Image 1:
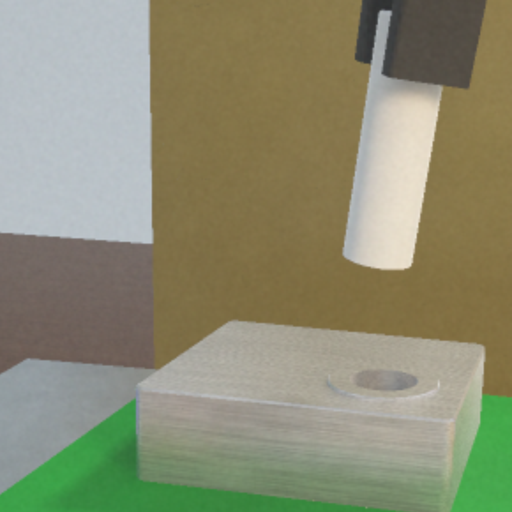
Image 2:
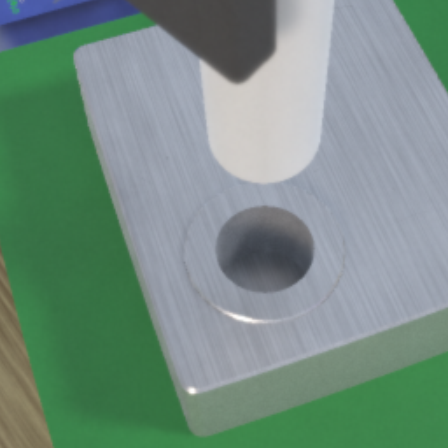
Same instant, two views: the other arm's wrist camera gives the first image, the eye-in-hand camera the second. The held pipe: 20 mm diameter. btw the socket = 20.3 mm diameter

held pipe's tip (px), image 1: [377, 258]
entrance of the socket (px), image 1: [383, 379]
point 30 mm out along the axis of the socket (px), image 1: [388, 280]
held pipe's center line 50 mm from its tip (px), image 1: [405, 83]
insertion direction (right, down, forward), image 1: [-0.06, 0.96, 0.26]
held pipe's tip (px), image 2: [264, 131]
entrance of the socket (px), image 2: [264, 248]
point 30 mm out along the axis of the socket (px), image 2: [265, 168]
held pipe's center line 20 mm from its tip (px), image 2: [264, 74]
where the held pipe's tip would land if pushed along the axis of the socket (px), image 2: [263, 232]
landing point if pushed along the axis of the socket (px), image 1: [372, 377]

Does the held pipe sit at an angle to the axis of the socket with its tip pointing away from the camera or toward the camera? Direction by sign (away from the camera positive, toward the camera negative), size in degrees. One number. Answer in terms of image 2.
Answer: +8

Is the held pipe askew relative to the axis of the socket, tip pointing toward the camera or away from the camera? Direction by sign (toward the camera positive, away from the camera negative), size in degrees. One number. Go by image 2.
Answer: -8

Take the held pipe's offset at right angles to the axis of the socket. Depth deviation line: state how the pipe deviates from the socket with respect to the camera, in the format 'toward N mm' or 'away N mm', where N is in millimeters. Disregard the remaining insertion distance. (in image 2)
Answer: away 3.8 mm

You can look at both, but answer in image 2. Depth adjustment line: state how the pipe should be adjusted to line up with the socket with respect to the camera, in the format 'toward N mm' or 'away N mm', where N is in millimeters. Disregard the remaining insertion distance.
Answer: toward 3.8 mm

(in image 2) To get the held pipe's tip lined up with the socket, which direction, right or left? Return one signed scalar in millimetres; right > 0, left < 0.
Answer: +0.3

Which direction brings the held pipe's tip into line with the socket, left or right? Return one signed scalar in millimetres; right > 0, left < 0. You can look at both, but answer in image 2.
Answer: +0.3

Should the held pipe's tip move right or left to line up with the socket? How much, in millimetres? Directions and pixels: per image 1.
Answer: right, 3.4 mm

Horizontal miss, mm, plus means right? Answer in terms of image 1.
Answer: -3.4 mm

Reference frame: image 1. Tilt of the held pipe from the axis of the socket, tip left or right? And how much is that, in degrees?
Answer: left, 7°

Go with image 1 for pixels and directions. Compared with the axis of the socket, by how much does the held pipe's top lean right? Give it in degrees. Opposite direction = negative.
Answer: +7
